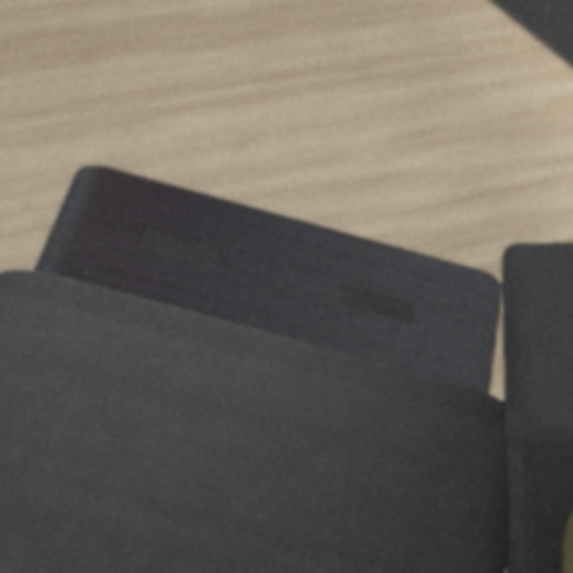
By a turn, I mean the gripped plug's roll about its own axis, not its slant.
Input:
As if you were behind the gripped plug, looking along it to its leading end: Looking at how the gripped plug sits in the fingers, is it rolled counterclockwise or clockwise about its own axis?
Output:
clockwise

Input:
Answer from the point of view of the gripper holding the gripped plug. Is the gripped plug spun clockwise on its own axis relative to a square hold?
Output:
yes
